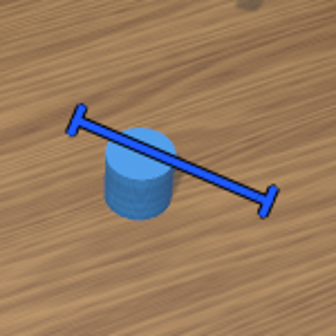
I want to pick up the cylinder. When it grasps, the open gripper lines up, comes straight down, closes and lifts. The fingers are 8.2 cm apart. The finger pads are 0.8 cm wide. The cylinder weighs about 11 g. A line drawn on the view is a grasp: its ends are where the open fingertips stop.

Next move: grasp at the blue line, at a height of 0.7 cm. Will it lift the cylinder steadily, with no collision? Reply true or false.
false
